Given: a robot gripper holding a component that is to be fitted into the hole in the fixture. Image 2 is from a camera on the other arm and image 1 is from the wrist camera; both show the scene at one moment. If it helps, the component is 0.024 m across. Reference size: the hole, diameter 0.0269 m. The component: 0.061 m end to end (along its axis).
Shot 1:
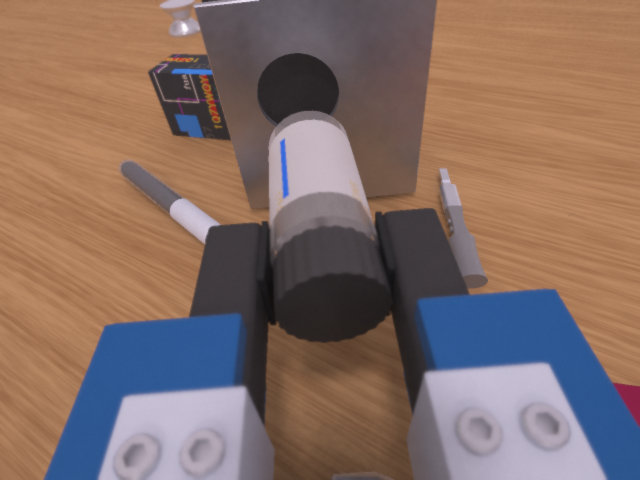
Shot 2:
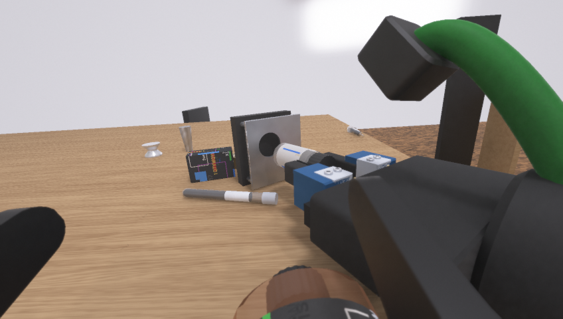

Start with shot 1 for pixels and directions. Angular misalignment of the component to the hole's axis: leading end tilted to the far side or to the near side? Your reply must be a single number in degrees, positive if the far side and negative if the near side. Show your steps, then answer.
If it were straight, the component would be seen about 31° from end-on
It's seen about 31° from end-on
Its back end leans 31 - 31 = 0°
Answer: 0
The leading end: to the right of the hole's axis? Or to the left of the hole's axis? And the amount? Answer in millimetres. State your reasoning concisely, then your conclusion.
Leading end at x=308, y=145, hole at x=298, y=96
Gap along the axis ≈ 19.6 mm
Pushed straight in, it lands at x=306, y=114
Its miss has a component of 7.6 px right
Scale that way ≈ 3.0 px/mm
Offset = 7.6 / 3.0 = 2.5 mm
Answer: 2.5 mm right
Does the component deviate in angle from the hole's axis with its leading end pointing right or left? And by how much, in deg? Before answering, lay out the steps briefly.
Leading end at x=308, y=145
50 mm back along its center line: x=327, y=269
If it were straight, that would be at x=315, y=270
The difference has a component of 11.9 px right
At about 4.73 px/mm, that's 11.9 / 4.73 = 2.5 mm
Its back end leans asin(2.5 / 50) = 3° that way, so its leading end points left
Answer: 3 degrees left
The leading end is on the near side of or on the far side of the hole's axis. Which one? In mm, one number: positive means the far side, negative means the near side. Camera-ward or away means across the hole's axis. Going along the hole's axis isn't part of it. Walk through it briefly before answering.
Shot 1: leading end at x=308, y=145, hole at x=298, y=96
Shot 2: leading end at x=281, y=154, hole at x=269, y=144
Let g be the gap along the axis, d the offset away from shot 1's camera, and s the offset to the right in shot 1
s ≈ 2.5 mm
In shot 1 it looks 13.9 mm out along the axis: 0.41 g + 0.91 d - 0.02 s = 13.9
In shot 2 it looks 5.0 mm across the axis (down is positive): 0.92 d - 0.38 s = 5.0
Solving: g = 19.7 mm, d = 6.5 mm
Answer: 6.5
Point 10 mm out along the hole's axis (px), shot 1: x=298, y=110
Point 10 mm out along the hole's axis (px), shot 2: x=274, y=146
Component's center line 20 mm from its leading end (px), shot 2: x=294, y=158
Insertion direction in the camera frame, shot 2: [-0.55, -0.21, 0.81]
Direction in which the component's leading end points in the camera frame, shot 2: [-0.59, -0.20, 0.78]
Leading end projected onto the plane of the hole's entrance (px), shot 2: x=272, y=150
